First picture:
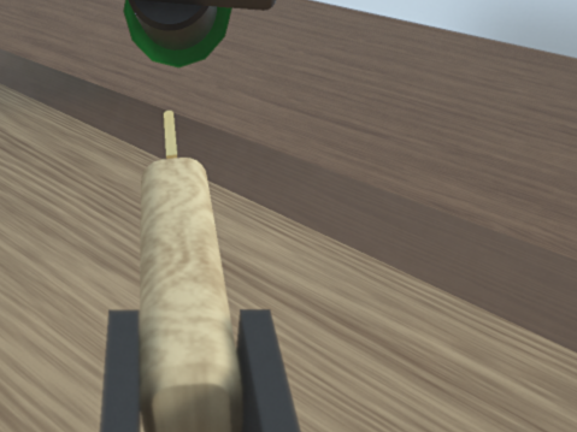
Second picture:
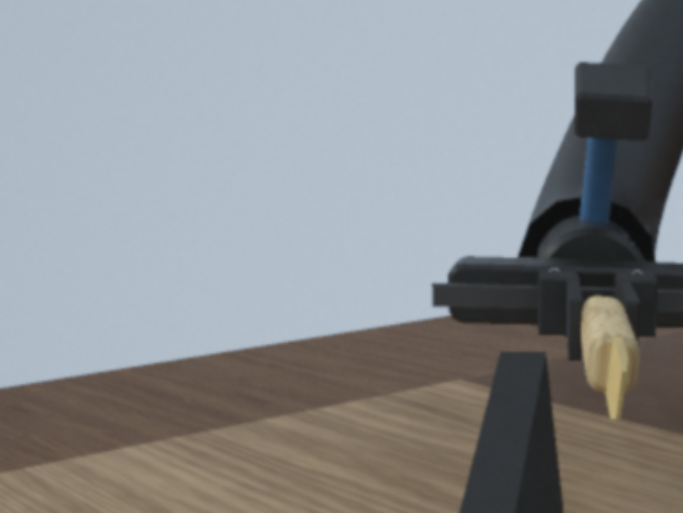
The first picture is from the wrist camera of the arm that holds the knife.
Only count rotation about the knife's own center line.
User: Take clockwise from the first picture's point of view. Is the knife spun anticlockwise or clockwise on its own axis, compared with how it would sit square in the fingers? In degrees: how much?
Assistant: Anticlockwise, 6 deg
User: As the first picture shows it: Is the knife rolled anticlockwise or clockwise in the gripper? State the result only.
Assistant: Anticlockwise
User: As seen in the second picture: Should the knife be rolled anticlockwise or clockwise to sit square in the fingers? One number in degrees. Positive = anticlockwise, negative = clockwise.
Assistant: 6
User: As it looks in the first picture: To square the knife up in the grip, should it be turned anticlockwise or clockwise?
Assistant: Clockwise
